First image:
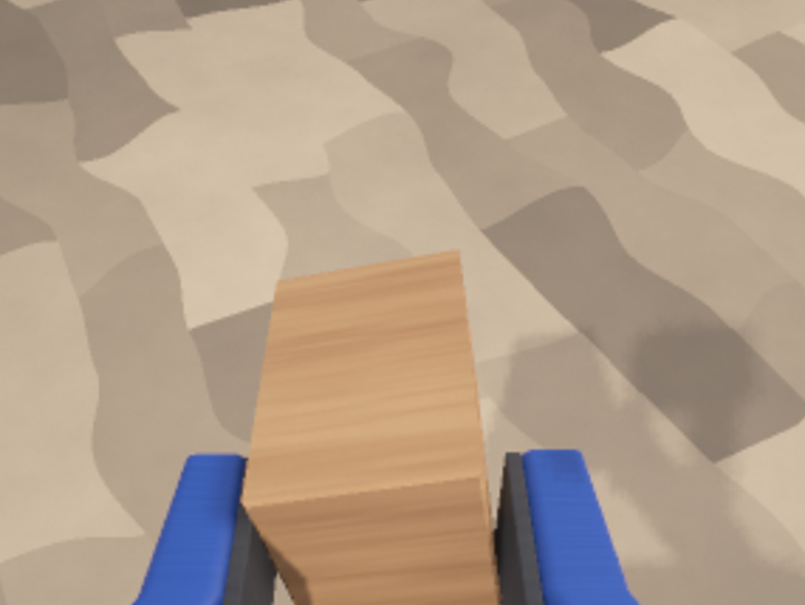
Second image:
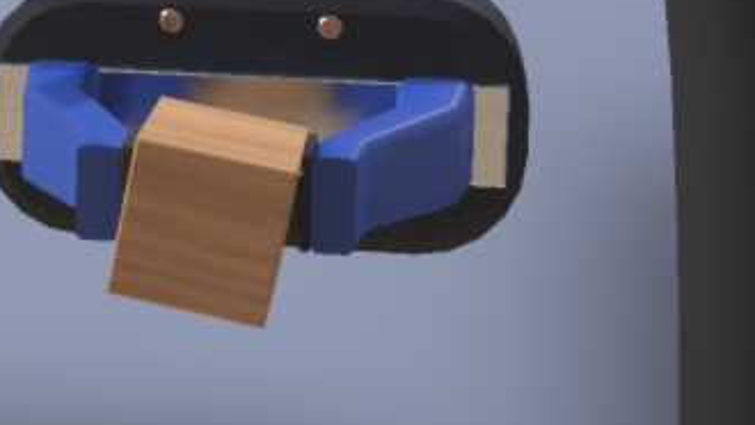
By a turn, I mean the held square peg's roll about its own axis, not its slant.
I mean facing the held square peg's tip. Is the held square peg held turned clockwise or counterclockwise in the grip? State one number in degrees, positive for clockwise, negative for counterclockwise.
10
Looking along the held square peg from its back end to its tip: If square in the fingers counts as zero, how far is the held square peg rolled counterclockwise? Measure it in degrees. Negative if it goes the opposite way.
10
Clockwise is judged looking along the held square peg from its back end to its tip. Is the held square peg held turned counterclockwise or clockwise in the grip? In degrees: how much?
counterclockwise, 10°
